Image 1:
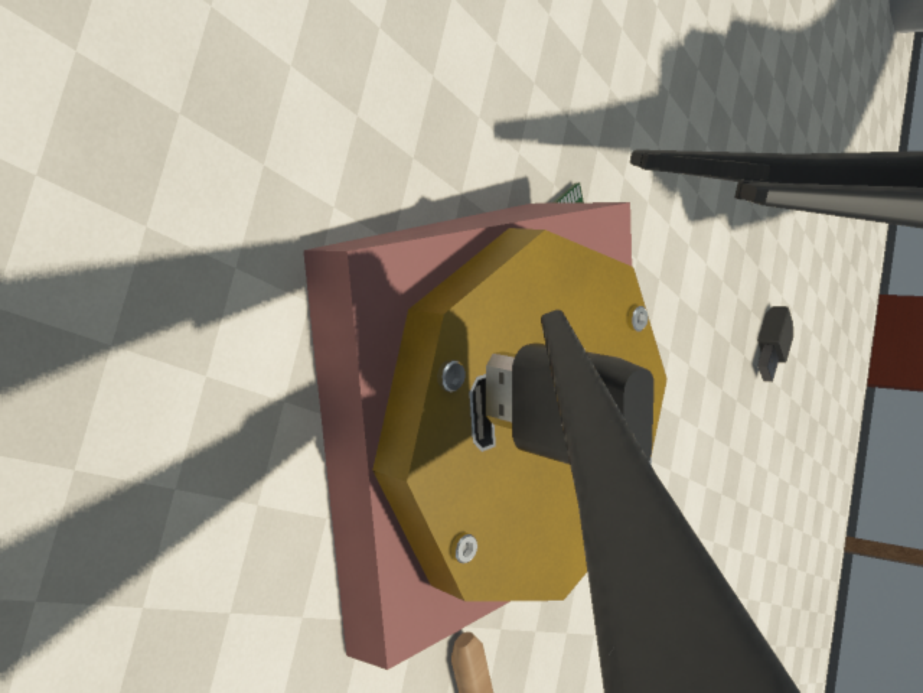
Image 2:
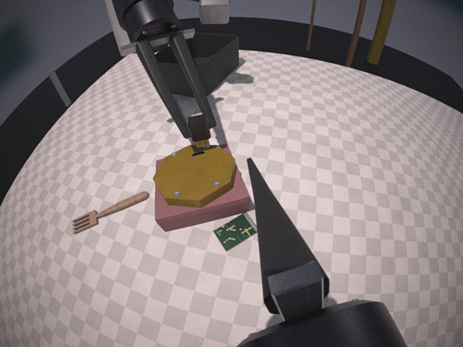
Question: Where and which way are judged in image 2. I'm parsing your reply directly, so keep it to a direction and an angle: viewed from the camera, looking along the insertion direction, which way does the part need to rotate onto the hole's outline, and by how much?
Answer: counterclockwise 4°

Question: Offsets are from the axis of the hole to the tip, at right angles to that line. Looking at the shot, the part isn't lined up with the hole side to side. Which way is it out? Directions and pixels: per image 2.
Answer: Right

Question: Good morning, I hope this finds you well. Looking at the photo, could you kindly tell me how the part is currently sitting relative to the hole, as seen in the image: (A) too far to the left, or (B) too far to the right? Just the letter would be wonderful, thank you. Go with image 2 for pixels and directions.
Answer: B

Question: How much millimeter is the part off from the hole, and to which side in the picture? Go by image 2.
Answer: 7.1 mm to the right

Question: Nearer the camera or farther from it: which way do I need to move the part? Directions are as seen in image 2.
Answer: Nearer the camera.

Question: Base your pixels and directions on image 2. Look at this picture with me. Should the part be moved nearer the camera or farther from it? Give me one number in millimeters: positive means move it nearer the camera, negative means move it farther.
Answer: +3.1 mm

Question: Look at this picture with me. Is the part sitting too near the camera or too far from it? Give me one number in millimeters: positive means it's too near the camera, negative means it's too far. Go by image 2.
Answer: -3.1 mm
